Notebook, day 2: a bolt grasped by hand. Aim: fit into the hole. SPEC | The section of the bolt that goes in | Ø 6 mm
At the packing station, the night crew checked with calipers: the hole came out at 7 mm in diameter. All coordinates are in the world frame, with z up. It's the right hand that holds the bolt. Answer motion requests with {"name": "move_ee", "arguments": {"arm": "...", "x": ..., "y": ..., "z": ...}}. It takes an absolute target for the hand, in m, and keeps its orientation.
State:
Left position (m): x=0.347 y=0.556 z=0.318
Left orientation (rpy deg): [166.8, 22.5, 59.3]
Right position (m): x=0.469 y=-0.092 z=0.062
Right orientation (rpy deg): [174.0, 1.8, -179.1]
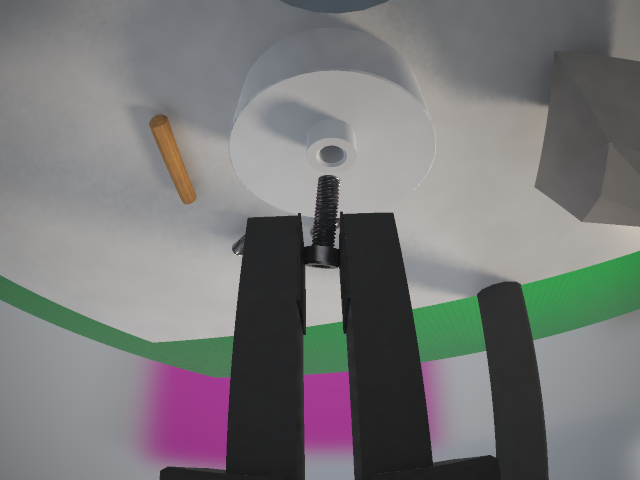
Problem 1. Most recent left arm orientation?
[166.8, 22.5, 59.3]
